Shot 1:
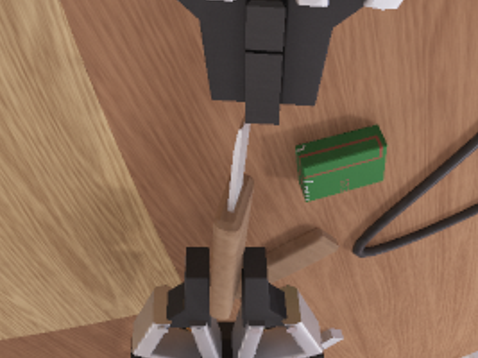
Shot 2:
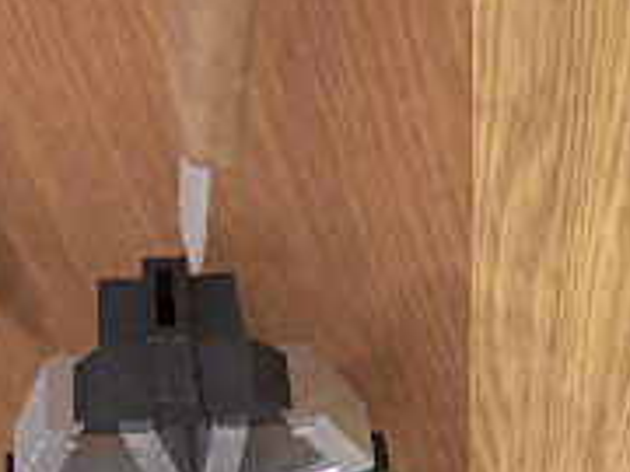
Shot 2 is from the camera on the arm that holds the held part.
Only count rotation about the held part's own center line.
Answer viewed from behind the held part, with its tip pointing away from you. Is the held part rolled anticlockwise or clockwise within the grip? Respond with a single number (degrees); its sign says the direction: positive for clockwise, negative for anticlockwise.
-16
